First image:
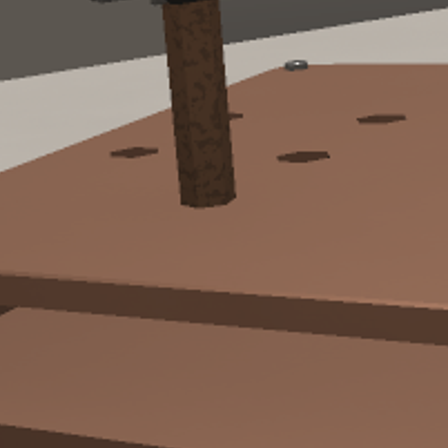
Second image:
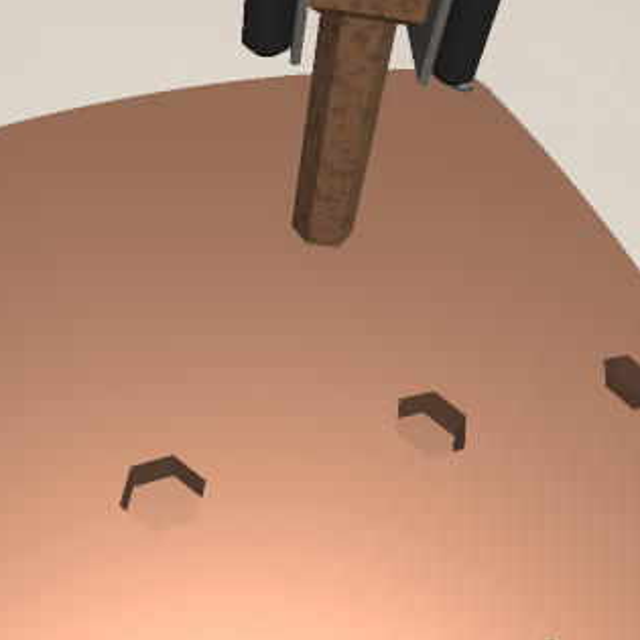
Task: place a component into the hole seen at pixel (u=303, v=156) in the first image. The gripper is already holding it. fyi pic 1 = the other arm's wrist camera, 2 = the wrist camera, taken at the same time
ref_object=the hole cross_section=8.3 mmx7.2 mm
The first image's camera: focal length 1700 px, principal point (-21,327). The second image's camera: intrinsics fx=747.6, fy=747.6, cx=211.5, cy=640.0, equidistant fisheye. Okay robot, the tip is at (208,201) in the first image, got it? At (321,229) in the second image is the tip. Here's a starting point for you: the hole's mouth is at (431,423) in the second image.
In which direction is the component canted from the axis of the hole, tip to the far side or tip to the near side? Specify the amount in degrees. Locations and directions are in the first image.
2° to the far side
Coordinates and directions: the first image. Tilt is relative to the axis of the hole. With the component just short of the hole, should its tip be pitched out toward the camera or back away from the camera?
Out toward the camera
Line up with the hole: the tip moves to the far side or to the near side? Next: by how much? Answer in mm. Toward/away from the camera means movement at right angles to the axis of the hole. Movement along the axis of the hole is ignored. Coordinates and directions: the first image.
25 mm to the far side
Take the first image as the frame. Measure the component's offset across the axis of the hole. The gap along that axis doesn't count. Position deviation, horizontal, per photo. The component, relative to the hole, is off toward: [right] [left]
Left
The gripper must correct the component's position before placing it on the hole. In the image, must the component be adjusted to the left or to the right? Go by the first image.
To the right
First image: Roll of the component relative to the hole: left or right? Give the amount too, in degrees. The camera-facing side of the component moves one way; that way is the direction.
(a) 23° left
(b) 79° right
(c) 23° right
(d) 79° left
a
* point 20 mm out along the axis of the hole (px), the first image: (295,15)
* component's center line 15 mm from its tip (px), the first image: (198,86)
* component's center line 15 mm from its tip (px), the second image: (340,126)
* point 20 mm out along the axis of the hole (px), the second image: (500,293)
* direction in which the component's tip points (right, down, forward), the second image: [-0.02, 0.31, 0.95]
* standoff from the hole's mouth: 0 mm
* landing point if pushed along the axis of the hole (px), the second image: (321,230)
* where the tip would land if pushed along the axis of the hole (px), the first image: (208,203)
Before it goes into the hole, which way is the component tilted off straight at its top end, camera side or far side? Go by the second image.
Far side
